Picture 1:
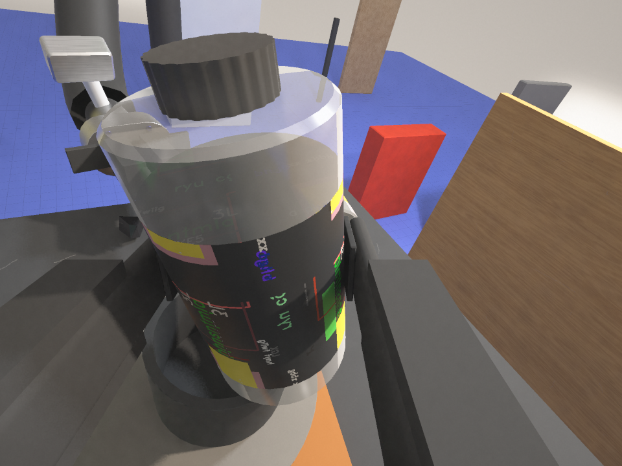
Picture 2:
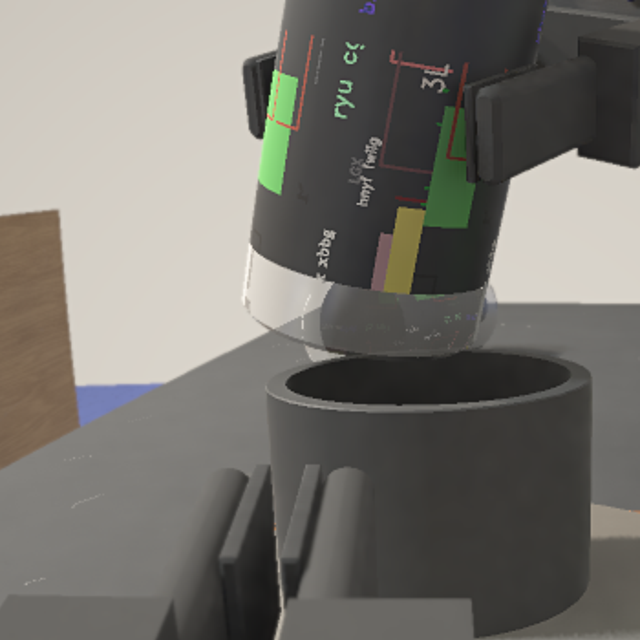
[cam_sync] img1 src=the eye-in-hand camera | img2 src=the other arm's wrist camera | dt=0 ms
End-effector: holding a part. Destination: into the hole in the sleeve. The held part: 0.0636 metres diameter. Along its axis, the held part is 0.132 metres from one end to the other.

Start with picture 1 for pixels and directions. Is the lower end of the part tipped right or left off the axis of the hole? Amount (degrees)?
Right, 16.2°

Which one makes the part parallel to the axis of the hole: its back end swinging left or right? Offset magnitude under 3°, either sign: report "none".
Right

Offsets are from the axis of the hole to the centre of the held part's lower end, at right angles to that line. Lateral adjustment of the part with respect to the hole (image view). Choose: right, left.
Left

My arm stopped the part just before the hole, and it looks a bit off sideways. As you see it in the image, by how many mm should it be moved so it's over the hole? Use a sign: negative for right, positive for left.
+30 mm

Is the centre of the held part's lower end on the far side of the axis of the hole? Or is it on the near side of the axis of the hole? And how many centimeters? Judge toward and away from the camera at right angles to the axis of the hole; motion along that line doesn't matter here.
Near side, 0.8 cm

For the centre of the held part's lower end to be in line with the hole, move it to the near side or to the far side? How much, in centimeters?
Far side, 0.8 cm
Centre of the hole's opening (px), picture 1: (225, 330)
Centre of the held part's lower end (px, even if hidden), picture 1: (282, 341)
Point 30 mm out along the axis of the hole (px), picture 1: (227, 296)
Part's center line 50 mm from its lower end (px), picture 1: (265, 274)
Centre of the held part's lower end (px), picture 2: (359, 318)
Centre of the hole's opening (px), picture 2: (428, 374)
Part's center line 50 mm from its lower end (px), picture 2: (391, 136)
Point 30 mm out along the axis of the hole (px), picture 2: (424, 252)
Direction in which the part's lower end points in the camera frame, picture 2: [-0.18, 0.86, 0.48]
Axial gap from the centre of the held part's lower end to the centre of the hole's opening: 1.1 cm
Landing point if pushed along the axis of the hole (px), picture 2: (361, 359)
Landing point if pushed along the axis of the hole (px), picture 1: (279, 352)

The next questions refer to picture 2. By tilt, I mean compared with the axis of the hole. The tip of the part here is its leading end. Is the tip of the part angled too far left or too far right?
Too far left

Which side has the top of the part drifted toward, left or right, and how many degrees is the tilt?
Right, 11.9°
